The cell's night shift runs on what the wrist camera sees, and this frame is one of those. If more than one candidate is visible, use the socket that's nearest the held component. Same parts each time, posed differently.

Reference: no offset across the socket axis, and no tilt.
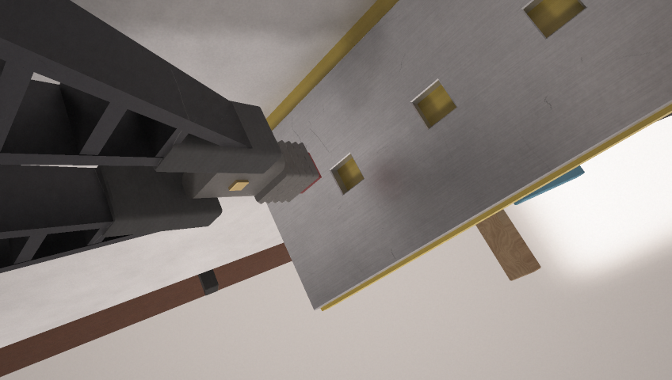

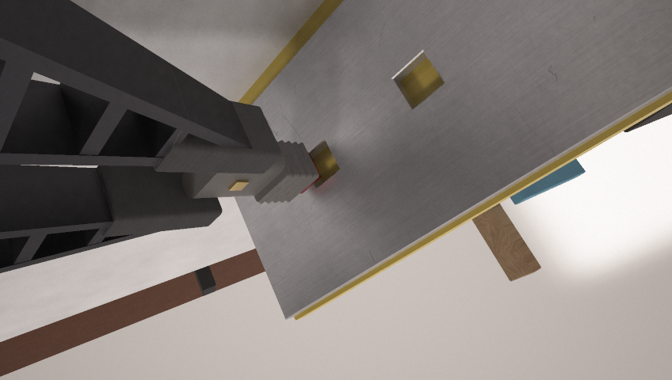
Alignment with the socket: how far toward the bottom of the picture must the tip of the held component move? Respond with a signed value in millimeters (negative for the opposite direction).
-3.3

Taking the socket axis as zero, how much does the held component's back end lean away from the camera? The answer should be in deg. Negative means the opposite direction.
0

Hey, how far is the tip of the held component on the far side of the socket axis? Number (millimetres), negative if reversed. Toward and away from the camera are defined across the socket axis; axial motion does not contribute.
4.5
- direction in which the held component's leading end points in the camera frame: [0.60, -0.02, 0.80]

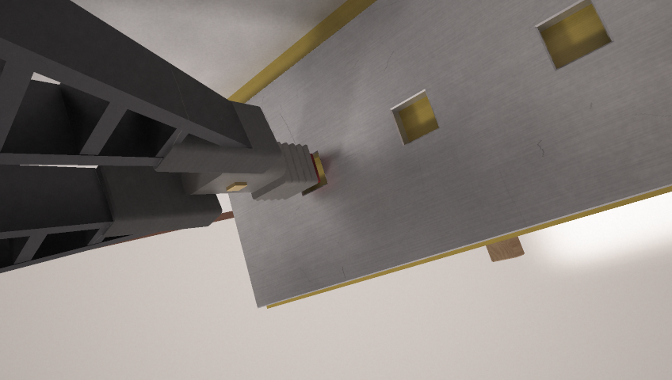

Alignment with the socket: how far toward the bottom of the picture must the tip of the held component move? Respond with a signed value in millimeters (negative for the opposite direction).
0.2

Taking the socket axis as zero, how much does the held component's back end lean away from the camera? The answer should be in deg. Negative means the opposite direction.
0

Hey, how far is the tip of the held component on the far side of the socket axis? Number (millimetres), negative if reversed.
-0.4
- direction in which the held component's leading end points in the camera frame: [0.60, -0.02, 0.80]

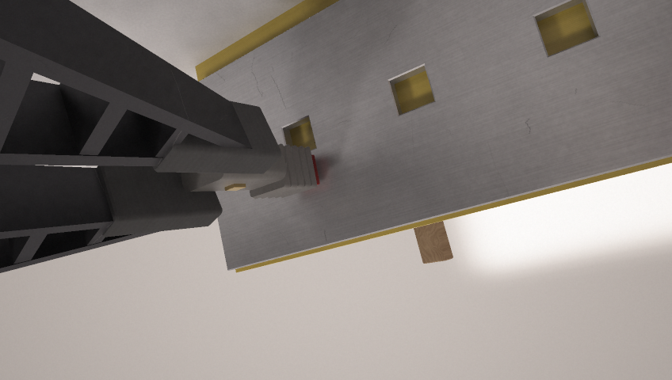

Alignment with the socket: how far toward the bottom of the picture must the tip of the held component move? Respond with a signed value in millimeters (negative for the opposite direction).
-12.0

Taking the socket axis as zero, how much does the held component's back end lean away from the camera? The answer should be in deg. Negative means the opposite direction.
8

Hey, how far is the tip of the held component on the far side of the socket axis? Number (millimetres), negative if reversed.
-6.8
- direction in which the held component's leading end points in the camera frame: [0.60, -0.02, 0.80]

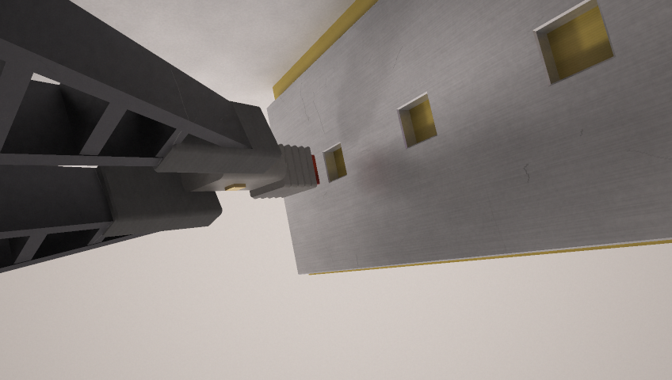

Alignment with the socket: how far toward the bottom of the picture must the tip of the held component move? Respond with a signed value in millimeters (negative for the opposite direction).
-2.9

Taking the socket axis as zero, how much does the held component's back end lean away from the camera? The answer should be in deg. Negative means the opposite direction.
-19

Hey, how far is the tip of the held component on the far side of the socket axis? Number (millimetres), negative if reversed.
-1.2
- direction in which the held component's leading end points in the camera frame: [0.60, -0.02, 0.80]

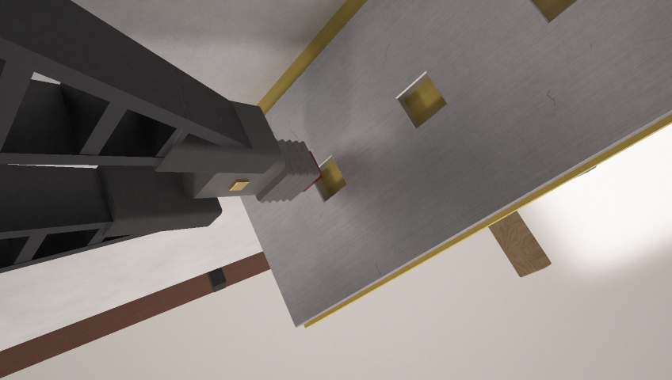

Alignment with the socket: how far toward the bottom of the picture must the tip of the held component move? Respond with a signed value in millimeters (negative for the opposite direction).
2.7

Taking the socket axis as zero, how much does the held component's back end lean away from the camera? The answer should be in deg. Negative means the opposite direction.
0

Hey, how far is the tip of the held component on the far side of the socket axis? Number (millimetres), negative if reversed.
2.8
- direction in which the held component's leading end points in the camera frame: [0.62, -0.03, 0.79]

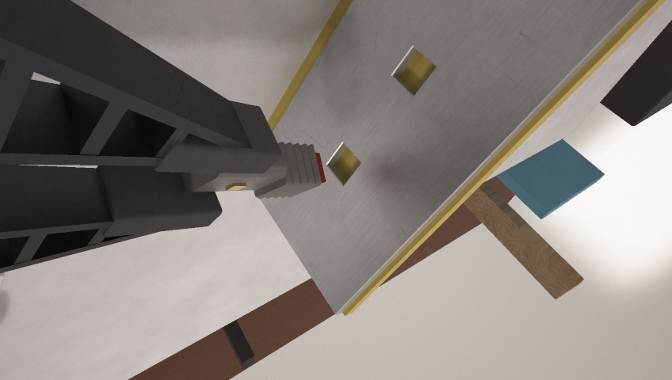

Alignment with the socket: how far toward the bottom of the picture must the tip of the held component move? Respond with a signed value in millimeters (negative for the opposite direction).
-3.3

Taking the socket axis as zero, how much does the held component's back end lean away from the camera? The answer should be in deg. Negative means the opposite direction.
3

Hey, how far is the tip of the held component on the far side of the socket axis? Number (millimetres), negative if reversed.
-3.4
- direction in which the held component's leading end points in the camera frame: [0.66, -0.03, 0.75]
